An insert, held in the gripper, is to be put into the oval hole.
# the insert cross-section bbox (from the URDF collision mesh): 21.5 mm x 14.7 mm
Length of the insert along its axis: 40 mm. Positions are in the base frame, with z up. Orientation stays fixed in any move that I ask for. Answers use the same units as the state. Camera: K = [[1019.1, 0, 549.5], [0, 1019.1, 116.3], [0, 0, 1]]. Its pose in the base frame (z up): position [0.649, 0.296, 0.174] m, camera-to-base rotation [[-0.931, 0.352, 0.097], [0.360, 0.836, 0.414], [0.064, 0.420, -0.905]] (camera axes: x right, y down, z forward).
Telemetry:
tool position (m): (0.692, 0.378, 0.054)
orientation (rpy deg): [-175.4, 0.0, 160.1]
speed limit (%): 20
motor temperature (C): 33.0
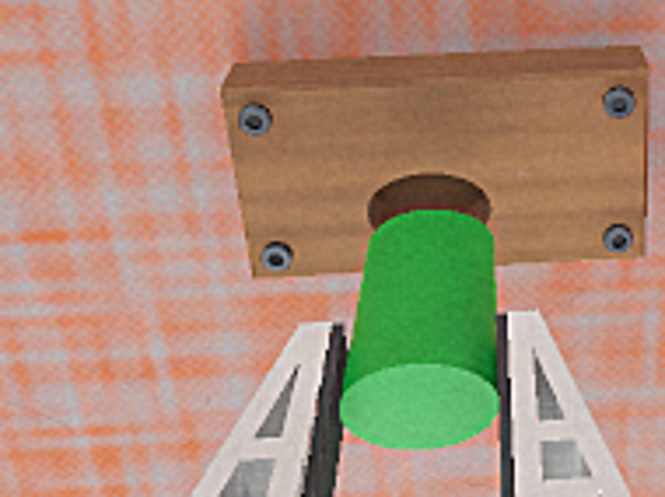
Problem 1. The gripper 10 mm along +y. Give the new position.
(0.692, 0.388, 0.054)
